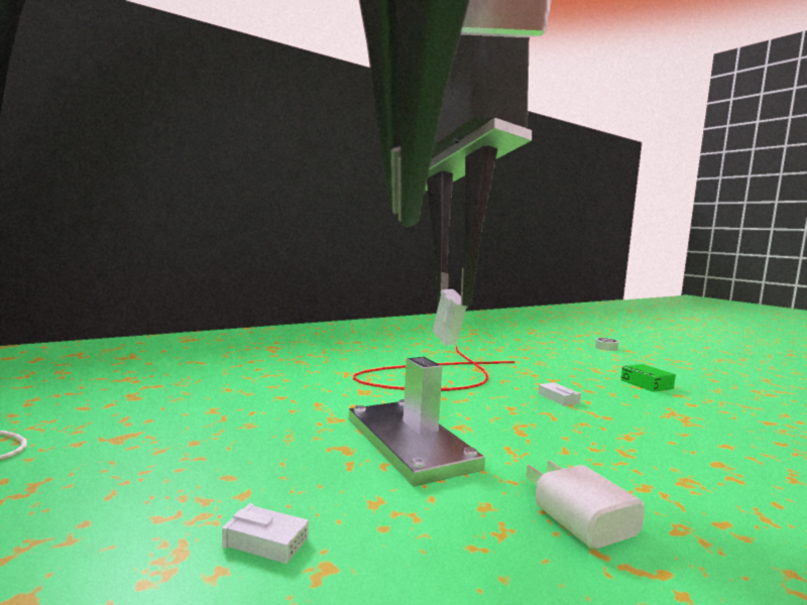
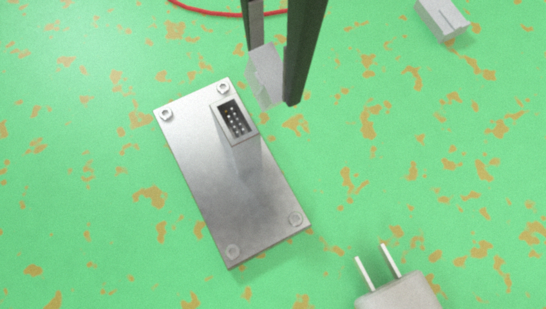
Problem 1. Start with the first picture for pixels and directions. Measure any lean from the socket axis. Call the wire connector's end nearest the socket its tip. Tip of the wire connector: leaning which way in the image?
Left

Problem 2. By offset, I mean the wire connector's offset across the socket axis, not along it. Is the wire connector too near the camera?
No

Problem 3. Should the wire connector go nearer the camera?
Yes

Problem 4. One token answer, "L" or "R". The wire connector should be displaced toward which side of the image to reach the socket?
L

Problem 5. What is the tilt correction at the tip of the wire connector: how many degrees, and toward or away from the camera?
18° toward the camera
